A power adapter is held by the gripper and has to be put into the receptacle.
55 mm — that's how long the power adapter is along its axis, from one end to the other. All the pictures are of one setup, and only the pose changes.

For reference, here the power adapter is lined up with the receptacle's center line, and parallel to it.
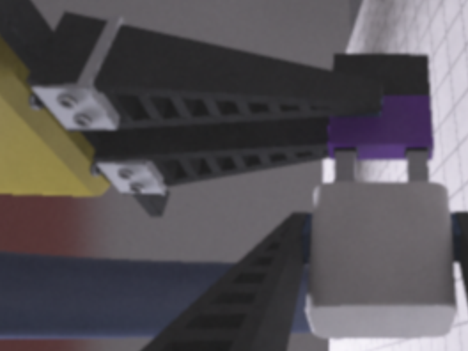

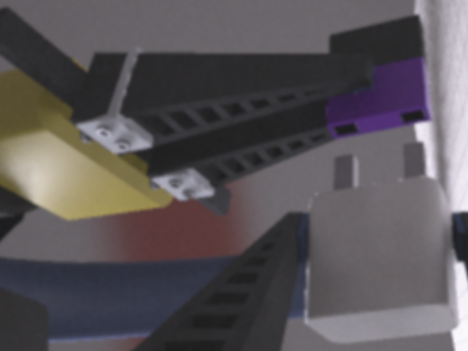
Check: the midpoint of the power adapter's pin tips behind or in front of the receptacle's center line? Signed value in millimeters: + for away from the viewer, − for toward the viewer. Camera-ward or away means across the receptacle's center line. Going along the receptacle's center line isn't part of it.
0
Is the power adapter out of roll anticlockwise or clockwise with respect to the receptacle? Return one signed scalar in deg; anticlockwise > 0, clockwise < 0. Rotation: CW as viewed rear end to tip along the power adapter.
0
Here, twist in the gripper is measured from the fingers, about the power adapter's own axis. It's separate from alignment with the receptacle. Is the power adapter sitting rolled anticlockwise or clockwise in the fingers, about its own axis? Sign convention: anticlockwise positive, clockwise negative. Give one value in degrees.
16
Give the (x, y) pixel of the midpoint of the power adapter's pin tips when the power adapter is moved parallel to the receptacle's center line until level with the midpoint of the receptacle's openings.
(379, 123)

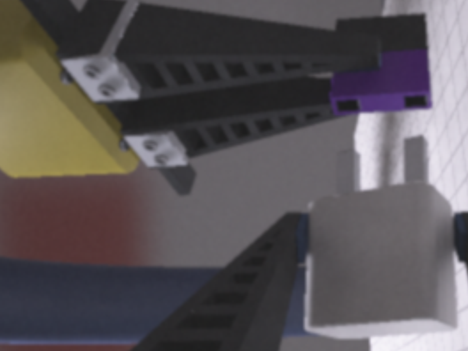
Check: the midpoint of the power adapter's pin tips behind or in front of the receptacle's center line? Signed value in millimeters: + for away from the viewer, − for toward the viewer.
-2
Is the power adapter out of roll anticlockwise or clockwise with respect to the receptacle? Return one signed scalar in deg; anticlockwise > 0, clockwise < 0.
19
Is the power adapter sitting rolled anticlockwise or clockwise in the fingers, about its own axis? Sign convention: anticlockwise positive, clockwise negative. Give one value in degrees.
24
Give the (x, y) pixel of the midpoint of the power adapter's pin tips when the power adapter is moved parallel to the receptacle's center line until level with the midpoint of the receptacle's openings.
(381, 98)

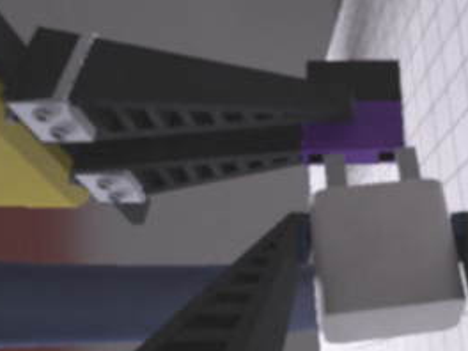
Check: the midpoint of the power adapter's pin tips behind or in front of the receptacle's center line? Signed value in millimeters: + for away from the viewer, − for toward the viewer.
-5
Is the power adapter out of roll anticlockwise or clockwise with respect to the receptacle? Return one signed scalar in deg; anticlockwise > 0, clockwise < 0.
0
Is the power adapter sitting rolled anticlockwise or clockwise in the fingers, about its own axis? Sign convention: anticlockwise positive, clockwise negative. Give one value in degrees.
0
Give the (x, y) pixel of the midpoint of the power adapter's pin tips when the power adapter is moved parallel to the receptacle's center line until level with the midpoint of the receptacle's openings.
(369, 147)

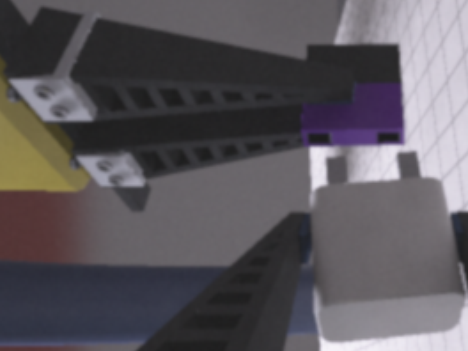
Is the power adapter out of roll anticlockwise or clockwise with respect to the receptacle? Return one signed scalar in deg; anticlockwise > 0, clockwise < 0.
-1
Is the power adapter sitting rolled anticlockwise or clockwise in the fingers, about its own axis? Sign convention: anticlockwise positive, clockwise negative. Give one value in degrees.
0
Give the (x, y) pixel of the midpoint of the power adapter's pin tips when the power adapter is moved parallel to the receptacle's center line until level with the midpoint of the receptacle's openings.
(370, 138)

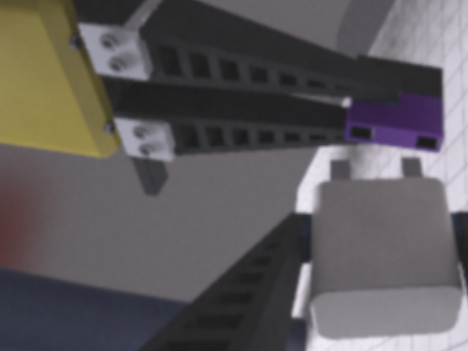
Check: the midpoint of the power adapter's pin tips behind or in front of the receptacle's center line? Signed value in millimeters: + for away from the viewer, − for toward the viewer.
-1
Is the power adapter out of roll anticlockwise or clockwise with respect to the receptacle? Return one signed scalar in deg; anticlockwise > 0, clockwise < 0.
7
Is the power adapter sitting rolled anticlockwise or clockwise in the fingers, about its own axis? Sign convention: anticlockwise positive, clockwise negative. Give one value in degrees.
-1
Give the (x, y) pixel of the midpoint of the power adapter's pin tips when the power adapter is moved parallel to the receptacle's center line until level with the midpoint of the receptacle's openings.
(377, 134)

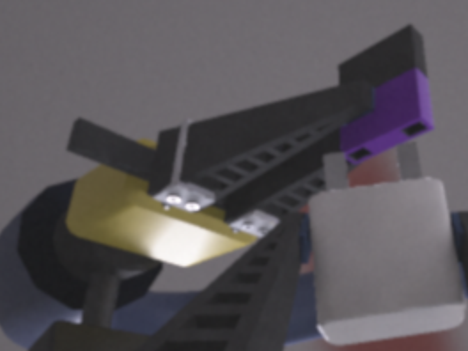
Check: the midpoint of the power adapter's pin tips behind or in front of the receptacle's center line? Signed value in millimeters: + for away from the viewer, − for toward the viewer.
-9
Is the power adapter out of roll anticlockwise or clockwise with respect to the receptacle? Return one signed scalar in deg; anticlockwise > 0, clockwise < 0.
-32
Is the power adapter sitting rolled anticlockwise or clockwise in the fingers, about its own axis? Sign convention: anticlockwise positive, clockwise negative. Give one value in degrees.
4
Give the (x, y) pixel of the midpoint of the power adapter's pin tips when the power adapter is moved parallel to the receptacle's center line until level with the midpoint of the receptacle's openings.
(368, 126)

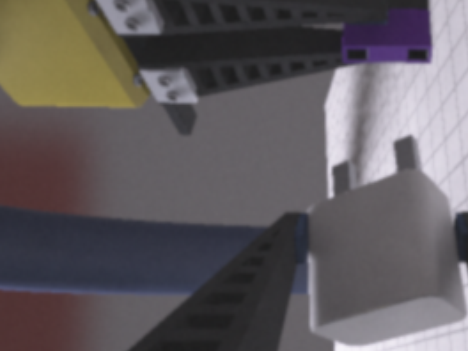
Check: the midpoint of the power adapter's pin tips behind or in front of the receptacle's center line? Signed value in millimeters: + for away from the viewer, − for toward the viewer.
-5
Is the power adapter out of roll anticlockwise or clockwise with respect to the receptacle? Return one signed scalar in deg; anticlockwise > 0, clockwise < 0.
29
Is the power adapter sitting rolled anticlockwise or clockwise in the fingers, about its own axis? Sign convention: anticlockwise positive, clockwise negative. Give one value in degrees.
29
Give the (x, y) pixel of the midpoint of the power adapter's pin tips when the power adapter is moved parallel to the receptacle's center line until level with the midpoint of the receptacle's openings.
(374, 42)
